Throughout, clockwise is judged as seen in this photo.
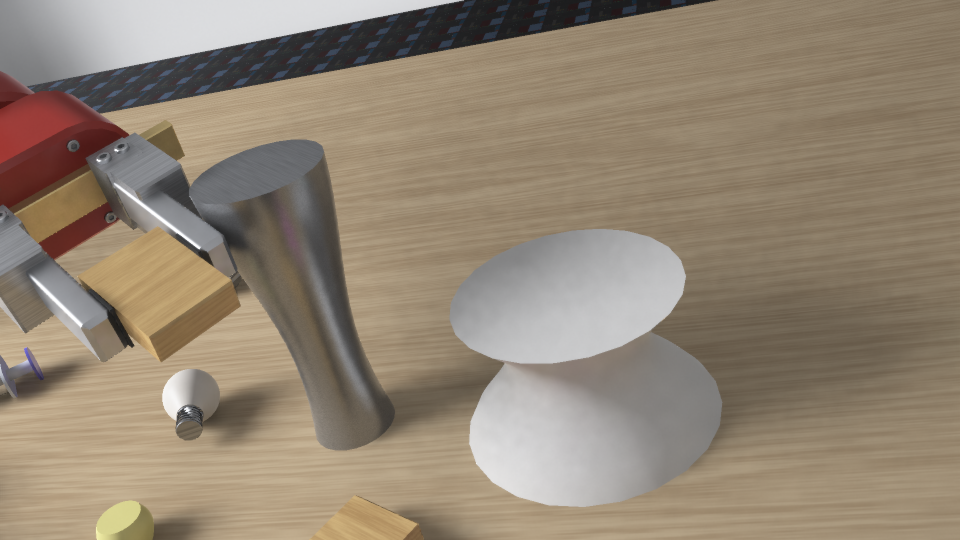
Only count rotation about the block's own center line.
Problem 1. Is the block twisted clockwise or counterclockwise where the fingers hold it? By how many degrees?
2 degrees clockwise
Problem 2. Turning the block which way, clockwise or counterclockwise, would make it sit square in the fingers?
counterclockwise
